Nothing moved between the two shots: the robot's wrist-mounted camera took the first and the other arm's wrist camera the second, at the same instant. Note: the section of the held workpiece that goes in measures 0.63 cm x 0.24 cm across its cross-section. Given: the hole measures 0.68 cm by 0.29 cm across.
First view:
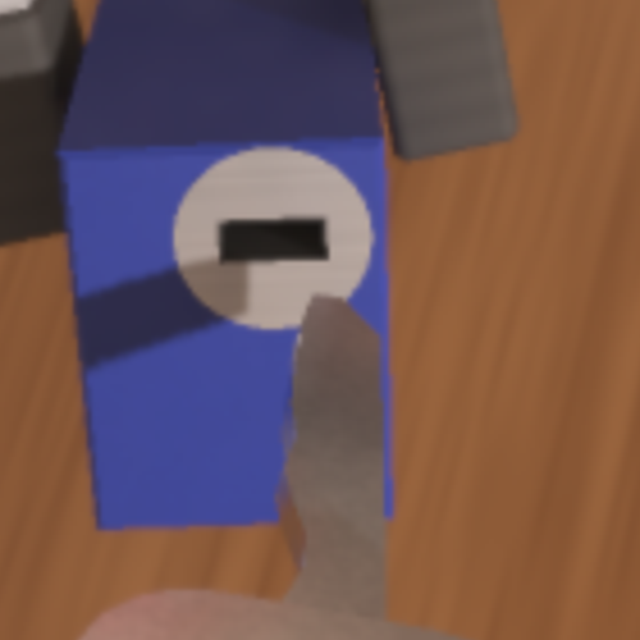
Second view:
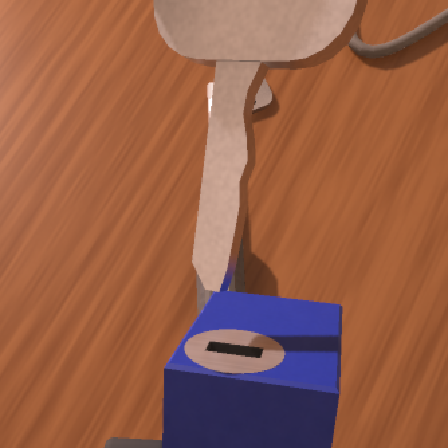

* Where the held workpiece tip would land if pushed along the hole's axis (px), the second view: (213, 341)
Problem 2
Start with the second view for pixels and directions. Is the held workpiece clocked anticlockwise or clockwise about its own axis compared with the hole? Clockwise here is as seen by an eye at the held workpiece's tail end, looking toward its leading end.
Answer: Clockwise
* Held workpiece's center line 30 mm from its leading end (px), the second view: (251, 24)
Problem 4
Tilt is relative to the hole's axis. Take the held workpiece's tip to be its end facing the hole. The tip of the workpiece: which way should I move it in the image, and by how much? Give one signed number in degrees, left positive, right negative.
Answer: -4°
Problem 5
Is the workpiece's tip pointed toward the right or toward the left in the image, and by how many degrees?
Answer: Toward the left, 4°
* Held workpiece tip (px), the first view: (324, 311)
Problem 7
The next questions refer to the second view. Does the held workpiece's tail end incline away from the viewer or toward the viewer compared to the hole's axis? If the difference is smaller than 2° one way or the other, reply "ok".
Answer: Away
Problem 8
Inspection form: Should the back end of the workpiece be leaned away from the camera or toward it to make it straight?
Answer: The back end should be leaned 11° toward the camera.
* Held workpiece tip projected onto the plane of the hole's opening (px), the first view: (321, 262)
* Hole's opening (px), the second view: (234, 349)
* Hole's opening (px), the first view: (272, 240)
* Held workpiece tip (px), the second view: (216, 289)
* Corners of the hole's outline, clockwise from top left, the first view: (216, 220), (326, 215), (328, 259), (219, 263)
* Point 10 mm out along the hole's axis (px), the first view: (272, 311)
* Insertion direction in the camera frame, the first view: [0.02, -0.45, 0.89]
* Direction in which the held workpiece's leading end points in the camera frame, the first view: [0.05, -0.62, 0.79]
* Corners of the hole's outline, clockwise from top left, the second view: (209, 341), (263, 348), (260, 358), (204, 351)
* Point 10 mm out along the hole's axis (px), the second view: (240, 272)
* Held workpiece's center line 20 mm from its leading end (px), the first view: (320, 550)
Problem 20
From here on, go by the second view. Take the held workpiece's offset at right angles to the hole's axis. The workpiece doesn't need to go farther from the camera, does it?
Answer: No, it doesn't.
